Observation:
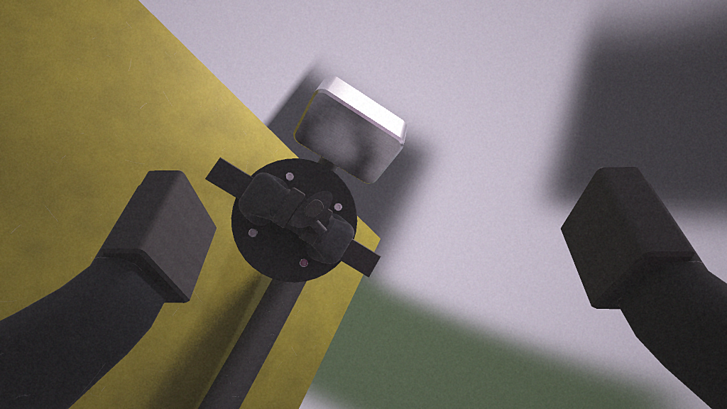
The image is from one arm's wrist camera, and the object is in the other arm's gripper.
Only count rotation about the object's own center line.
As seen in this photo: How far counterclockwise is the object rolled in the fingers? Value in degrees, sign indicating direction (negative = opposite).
-15
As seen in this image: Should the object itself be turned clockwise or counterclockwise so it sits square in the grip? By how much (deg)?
counterclockwise, 15°
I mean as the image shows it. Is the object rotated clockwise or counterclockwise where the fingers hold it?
clockwise
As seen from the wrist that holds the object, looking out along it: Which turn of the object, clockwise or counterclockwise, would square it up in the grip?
clockwise
